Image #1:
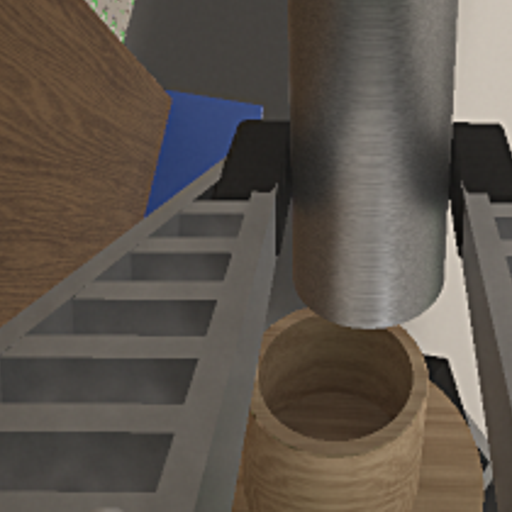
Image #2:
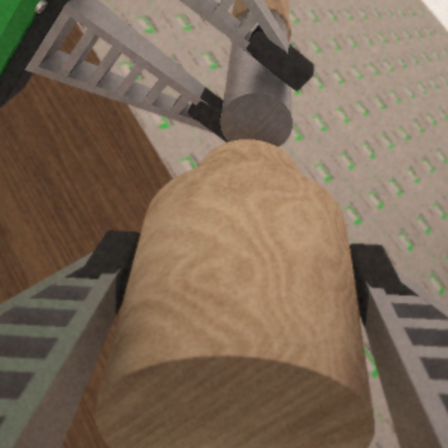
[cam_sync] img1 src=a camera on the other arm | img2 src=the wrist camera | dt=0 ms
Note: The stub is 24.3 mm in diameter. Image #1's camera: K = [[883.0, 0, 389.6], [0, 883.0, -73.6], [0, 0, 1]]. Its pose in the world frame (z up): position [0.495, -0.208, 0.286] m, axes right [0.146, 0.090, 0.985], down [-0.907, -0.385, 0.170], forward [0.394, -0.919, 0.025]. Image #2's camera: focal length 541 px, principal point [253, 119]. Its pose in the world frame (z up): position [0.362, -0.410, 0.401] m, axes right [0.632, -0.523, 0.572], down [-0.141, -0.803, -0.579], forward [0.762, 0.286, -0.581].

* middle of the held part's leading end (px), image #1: [336, 372]
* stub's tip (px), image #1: [368, 271]
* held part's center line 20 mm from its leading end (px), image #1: [332, 456]
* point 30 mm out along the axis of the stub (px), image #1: [366, 414]
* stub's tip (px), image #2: [256, 124]
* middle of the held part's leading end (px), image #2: [248, 179]
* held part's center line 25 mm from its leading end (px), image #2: [244, 242]
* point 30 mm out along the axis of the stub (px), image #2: [254, 182]
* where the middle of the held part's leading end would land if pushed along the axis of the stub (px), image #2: [250, 136]
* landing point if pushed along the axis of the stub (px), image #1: [336, 264]
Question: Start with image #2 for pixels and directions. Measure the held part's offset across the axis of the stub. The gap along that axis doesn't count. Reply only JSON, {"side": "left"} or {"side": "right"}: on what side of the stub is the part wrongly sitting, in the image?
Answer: {"side": "left"}
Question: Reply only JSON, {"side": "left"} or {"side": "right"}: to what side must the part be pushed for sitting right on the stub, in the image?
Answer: {"side": "right"}
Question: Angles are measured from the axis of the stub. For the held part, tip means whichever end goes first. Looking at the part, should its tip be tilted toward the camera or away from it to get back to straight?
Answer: away
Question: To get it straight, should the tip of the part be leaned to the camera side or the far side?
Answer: Lean it 3° to the far side.
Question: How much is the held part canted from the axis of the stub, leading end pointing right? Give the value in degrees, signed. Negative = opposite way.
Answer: 0
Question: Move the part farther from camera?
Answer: No
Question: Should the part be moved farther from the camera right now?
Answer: No
